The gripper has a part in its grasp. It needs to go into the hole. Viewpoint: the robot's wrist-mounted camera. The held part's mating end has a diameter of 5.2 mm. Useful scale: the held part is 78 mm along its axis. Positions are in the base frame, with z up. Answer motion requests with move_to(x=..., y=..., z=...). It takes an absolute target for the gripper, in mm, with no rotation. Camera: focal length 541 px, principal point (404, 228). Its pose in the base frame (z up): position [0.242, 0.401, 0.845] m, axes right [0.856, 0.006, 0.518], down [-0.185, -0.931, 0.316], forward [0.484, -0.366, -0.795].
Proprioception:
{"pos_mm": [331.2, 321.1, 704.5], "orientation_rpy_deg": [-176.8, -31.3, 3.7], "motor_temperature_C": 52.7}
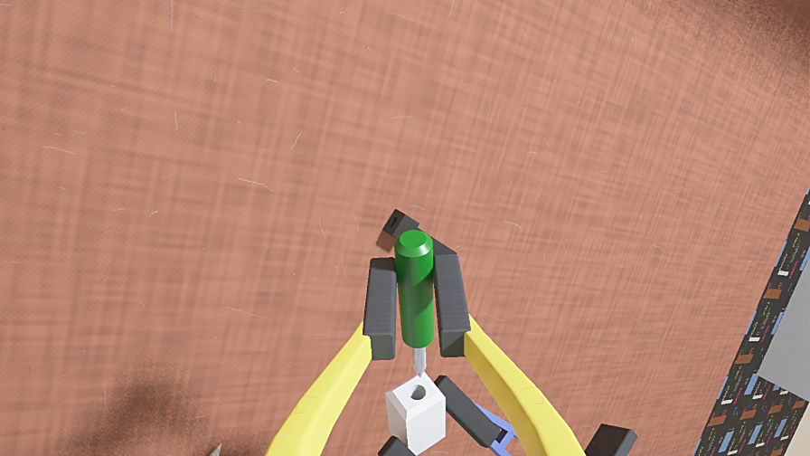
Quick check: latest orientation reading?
[-176.8, -31.3, 3.7]
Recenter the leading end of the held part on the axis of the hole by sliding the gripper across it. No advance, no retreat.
move_to(x=328.6, y=320.0, z=706.1)
